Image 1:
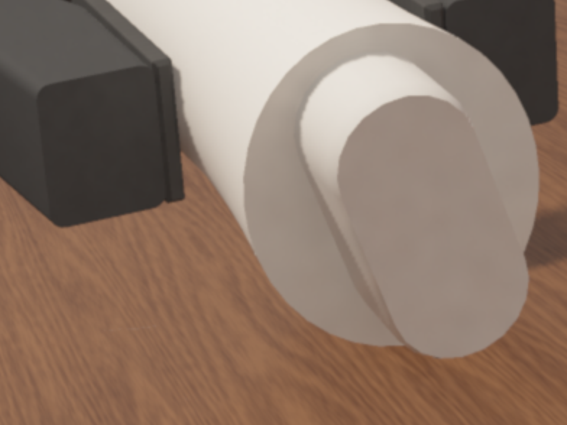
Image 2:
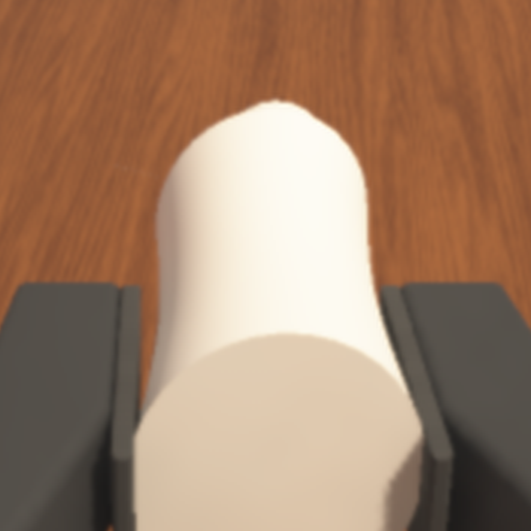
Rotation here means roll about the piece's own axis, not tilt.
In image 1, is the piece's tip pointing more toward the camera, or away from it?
Toward

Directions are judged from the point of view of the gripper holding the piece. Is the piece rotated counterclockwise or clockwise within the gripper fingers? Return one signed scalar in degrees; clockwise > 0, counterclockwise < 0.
18

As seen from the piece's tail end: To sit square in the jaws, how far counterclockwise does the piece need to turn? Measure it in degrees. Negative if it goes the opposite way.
18

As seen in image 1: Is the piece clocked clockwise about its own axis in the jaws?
No
